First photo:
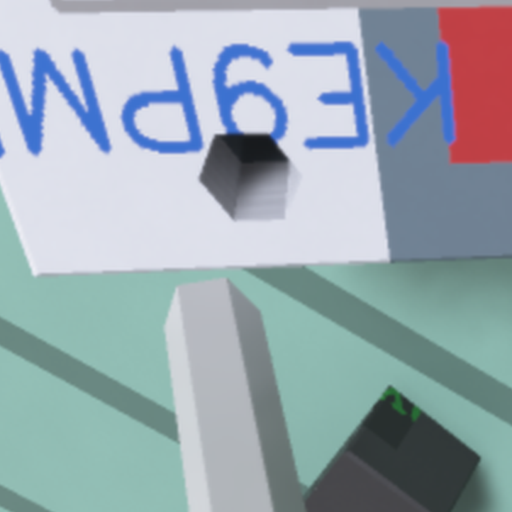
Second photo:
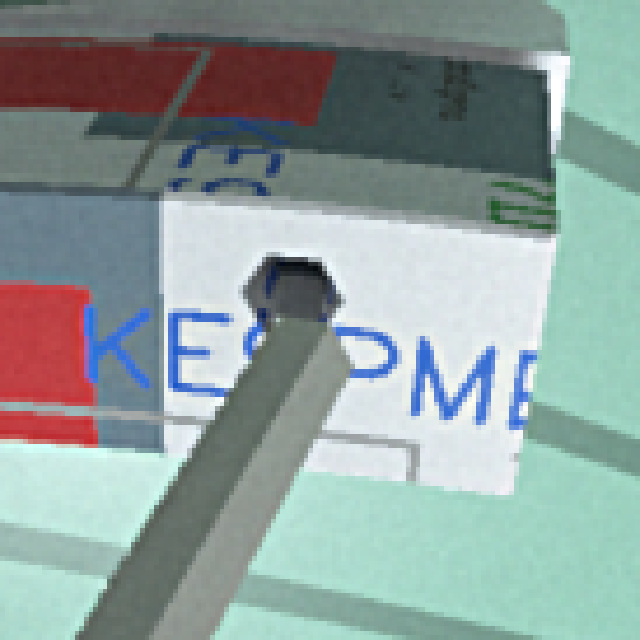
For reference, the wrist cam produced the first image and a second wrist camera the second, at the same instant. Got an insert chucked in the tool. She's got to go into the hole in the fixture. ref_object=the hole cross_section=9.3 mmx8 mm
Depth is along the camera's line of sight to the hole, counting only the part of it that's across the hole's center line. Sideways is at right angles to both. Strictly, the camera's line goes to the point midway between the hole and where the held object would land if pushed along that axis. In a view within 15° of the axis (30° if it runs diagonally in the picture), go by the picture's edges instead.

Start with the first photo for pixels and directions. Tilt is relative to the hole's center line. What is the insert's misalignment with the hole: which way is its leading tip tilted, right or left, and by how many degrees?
Left, 9 degrees
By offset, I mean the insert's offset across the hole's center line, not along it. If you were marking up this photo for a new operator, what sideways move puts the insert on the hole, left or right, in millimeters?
Right, 1.7 mm
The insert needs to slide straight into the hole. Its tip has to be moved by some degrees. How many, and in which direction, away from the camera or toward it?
4 degrees, toward the camera.
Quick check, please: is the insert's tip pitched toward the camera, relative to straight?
No
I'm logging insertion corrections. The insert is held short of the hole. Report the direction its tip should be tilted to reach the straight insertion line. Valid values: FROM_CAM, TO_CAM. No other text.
TO_CAM
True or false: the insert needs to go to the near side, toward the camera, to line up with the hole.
True
